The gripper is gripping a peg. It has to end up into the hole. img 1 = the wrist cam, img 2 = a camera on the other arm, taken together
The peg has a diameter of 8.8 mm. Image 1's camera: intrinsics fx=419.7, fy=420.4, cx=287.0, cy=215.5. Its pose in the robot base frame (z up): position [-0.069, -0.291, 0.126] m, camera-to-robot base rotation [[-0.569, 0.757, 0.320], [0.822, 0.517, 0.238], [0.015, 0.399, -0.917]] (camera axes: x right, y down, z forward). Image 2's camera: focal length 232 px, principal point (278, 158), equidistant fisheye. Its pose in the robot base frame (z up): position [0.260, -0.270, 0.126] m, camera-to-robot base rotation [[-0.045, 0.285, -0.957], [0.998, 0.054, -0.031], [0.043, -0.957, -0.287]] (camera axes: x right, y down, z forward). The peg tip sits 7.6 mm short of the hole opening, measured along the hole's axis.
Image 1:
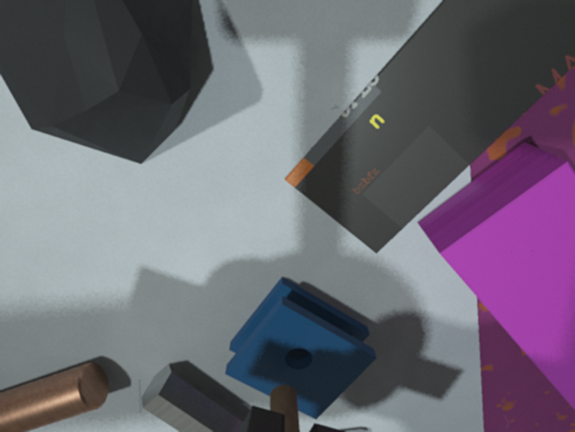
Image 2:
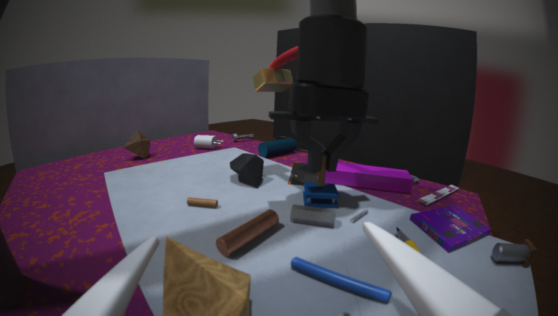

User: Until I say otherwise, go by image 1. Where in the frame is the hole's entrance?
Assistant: (298, 358)
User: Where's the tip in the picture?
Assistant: (283, 394)
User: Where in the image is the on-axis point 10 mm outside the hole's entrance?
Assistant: (299, 381)
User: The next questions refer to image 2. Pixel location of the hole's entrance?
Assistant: (318, 187)
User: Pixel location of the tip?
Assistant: (320, 185)
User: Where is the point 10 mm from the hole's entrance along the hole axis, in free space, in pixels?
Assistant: (319, 180)
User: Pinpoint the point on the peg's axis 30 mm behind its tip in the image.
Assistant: (322, 159)
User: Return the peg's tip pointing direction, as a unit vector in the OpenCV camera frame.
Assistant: [-0.03, 0.98, 0.22]
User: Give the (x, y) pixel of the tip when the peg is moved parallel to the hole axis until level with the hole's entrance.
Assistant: (320, 191)
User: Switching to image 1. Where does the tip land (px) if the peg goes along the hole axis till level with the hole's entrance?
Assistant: (283, 376)
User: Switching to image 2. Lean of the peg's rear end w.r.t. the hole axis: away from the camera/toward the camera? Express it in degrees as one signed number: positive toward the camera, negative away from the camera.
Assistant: -4
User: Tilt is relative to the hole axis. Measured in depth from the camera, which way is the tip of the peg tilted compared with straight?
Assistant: Toward the camera
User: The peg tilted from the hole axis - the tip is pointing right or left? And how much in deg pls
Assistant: Right, 2°
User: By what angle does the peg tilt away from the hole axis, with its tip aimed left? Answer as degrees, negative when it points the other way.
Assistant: -2
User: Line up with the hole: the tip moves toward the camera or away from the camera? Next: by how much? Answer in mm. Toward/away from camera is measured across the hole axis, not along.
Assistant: Away, 9.3 mm
